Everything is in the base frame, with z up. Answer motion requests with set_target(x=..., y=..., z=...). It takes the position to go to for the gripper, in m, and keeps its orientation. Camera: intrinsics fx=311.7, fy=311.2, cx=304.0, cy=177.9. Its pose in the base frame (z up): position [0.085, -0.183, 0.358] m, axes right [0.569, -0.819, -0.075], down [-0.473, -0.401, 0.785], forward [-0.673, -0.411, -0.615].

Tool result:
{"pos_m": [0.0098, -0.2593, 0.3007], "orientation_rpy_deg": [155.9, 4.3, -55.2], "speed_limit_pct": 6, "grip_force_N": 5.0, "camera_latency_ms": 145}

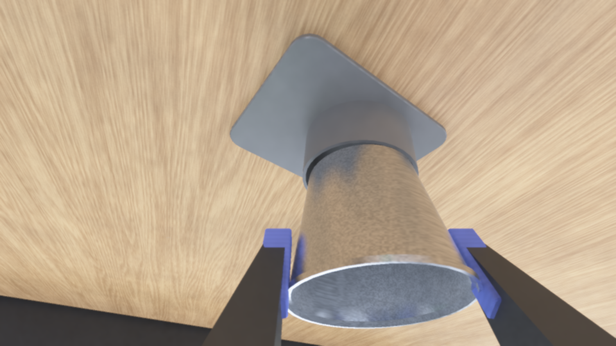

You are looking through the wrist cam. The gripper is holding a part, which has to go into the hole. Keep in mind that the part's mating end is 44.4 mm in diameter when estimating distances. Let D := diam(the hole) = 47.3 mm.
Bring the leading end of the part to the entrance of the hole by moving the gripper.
set_target(x=0.0077, y=-0.2605, z=0.2982)
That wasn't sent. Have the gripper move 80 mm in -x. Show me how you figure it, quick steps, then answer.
Now at [0.0098, -0.2593, 0.3007]
Move by [-0.0800, 0.0000, 0.0000]
x: 0.0098 - 0.0800 = -0.0702
y: -0.2593 + 0.0000 = -0.2593
z: 0.3007 + 0.0000 = 0.3007
=> set_target(x=-0.0702, y=-0.2593, z=0.3007)
